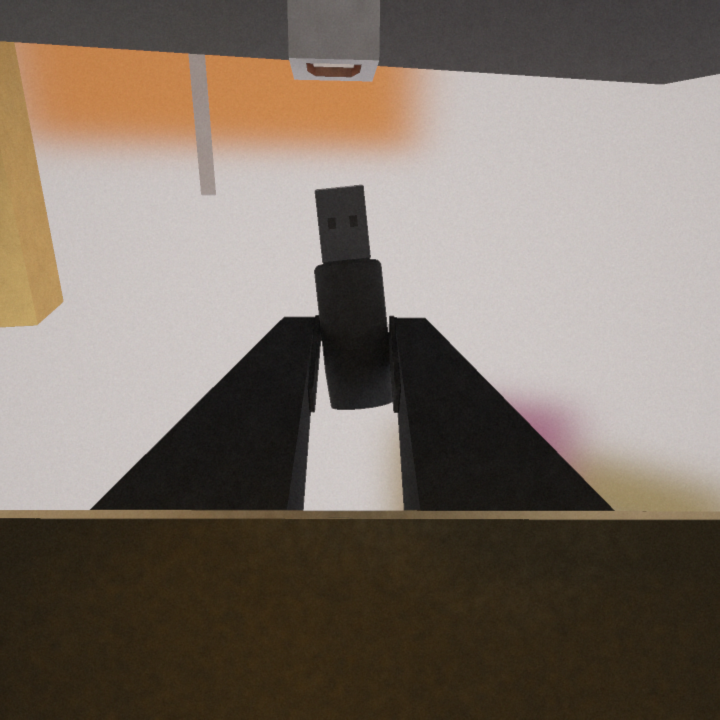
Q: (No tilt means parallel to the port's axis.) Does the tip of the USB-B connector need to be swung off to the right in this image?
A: Yes.

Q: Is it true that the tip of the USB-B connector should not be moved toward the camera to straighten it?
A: No

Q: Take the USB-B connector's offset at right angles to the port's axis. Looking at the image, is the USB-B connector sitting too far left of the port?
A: No

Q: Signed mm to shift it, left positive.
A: 0.9 mm

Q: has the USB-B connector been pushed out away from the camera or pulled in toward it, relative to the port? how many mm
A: pulled in toward the camera, 0.9 mm
